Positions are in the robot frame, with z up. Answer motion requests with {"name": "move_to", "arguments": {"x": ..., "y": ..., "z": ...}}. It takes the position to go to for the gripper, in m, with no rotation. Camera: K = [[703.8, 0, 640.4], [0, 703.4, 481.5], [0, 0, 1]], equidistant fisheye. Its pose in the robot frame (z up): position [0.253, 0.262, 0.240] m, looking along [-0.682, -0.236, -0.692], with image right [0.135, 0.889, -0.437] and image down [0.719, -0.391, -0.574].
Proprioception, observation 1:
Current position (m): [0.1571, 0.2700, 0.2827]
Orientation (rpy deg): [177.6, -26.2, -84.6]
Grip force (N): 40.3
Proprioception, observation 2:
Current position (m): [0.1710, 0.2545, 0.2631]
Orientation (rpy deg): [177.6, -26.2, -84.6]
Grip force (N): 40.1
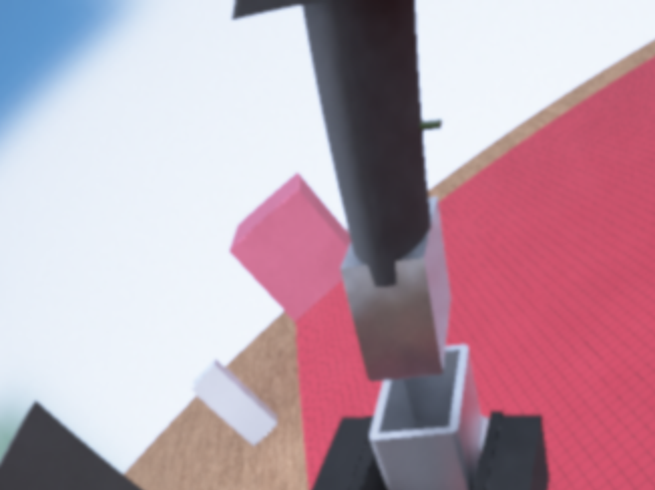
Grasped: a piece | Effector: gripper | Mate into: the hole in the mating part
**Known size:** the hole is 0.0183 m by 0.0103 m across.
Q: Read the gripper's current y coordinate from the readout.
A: 0.2545 m
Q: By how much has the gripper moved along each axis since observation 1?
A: [0.0139, -0.0155, -0.0196]
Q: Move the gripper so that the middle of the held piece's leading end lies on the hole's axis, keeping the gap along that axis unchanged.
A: {"name": "move_to", "arguments": {"x": 0.1685, "y": 0.2535, "z": 0.2636}}
